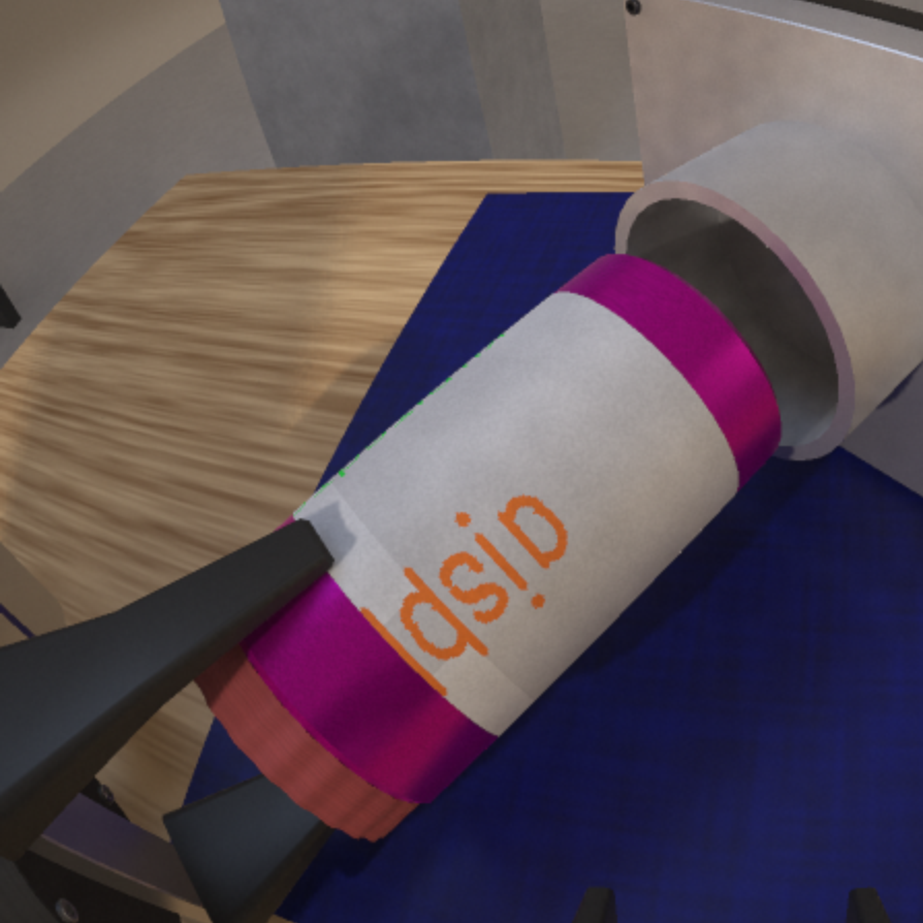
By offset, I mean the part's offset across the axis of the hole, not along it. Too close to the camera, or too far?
Too far.
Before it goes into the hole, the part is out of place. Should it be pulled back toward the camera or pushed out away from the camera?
Pulled back
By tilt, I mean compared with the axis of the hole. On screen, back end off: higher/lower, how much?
Lower, 5°
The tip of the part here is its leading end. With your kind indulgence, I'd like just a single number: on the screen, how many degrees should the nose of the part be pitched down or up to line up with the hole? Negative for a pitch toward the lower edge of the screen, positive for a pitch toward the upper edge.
-5°
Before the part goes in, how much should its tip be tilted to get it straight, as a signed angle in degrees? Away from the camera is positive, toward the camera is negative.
+3°
